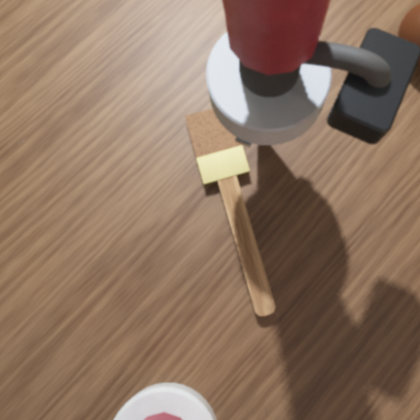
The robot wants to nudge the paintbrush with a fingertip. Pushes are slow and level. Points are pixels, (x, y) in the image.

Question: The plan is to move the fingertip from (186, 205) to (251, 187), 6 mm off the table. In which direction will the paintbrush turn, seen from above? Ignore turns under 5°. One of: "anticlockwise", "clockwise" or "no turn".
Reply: anticlockwise
